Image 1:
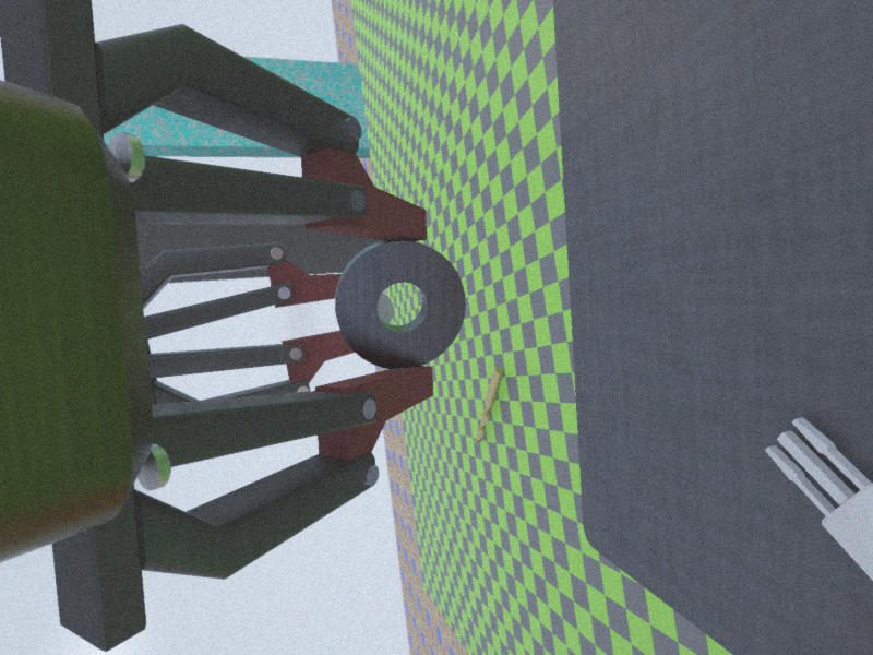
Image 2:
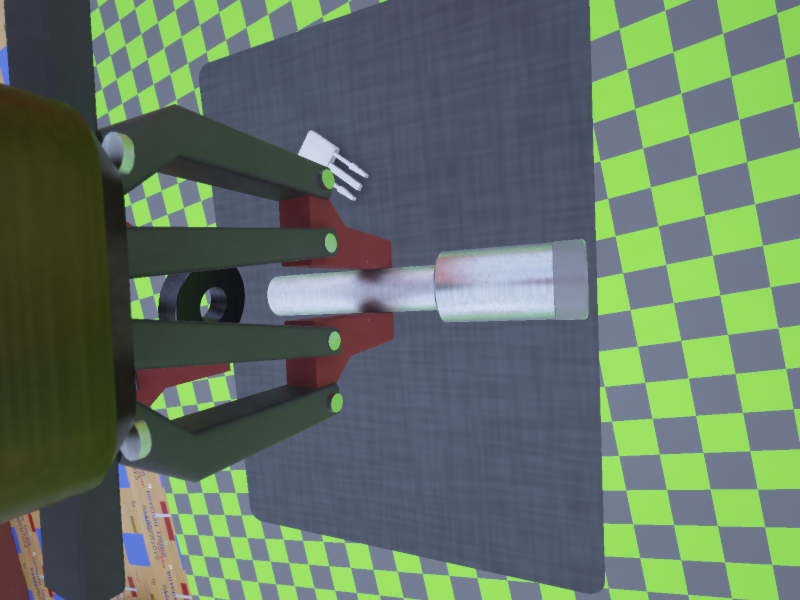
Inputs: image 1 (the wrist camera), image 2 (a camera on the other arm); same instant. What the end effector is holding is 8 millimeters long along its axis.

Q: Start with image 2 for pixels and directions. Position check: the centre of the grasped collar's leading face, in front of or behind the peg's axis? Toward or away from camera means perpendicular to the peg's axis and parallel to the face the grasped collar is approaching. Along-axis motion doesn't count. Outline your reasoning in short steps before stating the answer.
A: Leading end at (214, 305), peg at (279, 296)
Gap along the axis ≈ 31.5 mm
Pushed straight on, it lands at (286, 301)
Its miss has a component of 5.9 px away from the viewer
Scale that way ≈ 1.74 px/mm
Offset = 5.9 / 1.74 = 3.4 mm
=> Behind
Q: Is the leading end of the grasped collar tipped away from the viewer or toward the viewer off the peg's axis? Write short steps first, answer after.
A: Leading end at (214, 305)
10 mm back along its center line: (192, 300)
If it were straight, that would be at (193, 306)
The difference has a component of 0.8 px toward the viewer
At about 2.08 px/mm, that's 0.8 / 2.08 = 0.4 mm
Its back end leans asin(0.4 / 10) = 2° that way, so its leading end points away from the viewer
=> Away
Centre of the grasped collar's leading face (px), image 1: (398, 302)
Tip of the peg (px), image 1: (375, 310)
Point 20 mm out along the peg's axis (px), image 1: (382, 310)
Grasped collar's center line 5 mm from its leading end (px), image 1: (401, 305)
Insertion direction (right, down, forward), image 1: [-0.24, -0.06, 0.97]
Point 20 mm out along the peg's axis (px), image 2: (232, 298)
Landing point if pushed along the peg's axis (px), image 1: (383, 303)
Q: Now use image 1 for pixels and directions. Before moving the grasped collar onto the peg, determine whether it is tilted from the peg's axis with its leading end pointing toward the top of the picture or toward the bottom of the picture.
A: Up
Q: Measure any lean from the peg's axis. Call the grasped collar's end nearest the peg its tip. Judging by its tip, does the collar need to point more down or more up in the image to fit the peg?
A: down
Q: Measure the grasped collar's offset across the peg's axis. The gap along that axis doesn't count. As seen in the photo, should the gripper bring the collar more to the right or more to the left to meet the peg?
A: It should bring it more to the left.
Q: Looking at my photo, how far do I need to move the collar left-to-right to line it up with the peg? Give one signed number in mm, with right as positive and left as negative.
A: -3.0 mm
